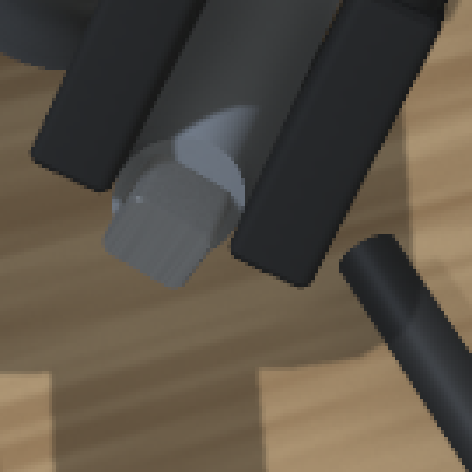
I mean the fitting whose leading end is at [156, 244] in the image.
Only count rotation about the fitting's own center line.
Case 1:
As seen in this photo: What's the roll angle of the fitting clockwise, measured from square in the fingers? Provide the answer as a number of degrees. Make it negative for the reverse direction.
7
